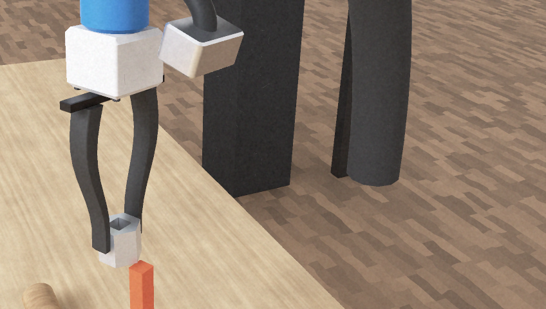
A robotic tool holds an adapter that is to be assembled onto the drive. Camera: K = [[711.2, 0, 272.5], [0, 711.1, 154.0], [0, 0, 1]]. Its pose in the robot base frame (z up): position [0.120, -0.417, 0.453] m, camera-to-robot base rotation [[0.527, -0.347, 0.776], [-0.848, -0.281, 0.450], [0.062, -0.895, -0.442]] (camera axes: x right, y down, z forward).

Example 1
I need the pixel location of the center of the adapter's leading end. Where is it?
x=120, y=256
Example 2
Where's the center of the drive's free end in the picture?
x=141, y=266
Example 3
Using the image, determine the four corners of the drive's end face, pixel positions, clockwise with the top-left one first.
x=128, y=267, x=140, y=259, x=153, y=265, x=142, y=274
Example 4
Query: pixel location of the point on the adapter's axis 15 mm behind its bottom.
x=119, y=238
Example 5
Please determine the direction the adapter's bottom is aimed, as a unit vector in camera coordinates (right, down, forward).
[-0.04, 0.90, 0.43]
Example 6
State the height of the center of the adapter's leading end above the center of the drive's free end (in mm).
2.3
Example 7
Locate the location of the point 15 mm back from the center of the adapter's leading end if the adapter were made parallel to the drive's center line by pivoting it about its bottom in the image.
x=120, y=238
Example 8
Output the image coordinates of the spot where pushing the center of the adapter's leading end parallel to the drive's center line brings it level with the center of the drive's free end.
x=120, y=258
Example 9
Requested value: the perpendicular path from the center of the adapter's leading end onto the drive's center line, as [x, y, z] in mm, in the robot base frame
[1.1, -18.1, 0.0]
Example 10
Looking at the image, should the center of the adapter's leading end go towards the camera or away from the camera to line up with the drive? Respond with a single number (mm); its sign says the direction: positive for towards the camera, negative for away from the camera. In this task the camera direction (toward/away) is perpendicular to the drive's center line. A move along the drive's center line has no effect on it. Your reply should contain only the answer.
11.6
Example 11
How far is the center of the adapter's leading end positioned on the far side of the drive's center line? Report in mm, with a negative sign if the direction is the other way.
11.6
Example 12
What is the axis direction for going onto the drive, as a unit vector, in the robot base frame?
[0.00, 0.00, -1.00]
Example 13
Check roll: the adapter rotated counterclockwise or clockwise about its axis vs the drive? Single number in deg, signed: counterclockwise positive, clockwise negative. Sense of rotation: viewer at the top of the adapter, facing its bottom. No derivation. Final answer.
0
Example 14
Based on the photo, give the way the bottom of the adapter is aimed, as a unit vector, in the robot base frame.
[0.00, -0.03, -1.00]
